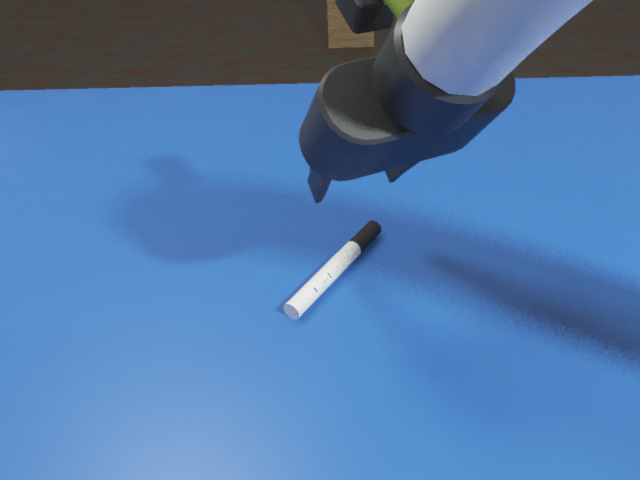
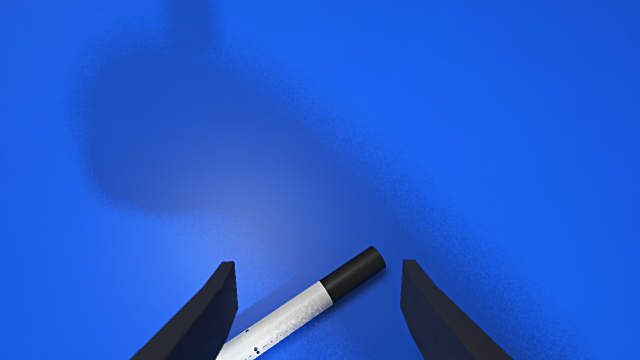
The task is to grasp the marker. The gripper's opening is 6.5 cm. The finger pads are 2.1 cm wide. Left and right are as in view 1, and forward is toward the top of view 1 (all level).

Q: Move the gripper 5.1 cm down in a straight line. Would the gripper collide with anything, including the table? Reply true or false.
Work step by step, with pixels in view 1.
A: Path of the gripper's tip: (351, 181) to (352, 229)
Height above the table: 8.6 cm to 3.5 cm
Nothing is in the way.
Answer: false
